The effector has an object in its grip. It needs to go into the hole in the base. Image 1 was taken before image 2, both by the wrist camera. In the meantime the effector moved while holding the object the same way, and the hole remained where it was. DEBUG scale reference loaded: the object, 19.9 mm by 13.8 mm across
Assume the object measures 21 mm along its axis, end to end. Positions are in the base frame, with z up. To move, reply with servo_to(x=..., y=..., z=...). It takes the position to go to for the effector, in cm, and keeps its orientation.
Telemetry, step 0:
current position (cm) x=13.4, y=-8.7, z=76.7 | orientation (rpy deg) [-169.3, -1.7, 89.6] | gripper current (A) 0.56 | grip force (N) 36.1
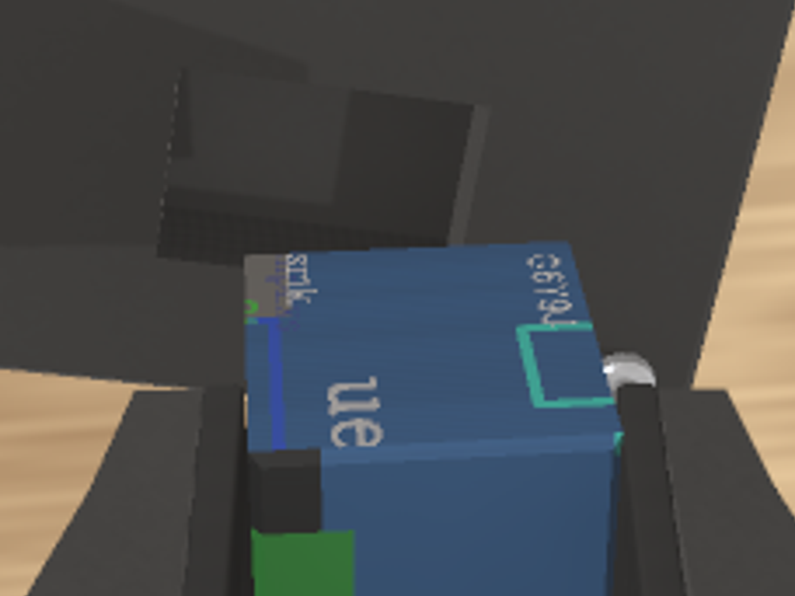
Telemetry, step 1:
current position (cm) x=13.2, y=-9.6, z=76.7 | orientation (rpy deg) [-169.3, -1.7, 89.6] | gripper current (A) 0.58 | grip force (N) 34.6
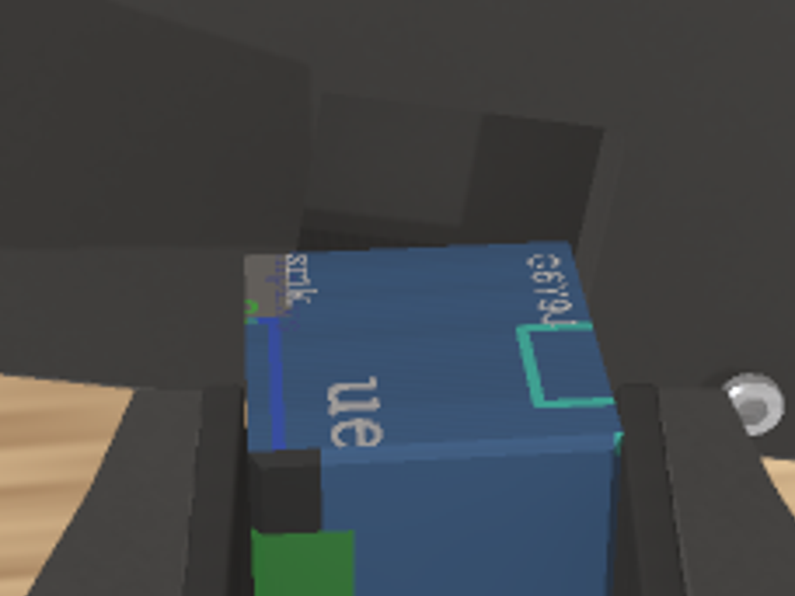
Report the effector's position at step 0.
x=13.4, y=-8.7, z=76.7

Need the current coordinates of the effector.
x=13.2, y=-9.6, z=76.7

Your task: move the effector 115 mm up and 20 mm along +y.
servo_to(x=13.2, y=-7.6, z=88.2)
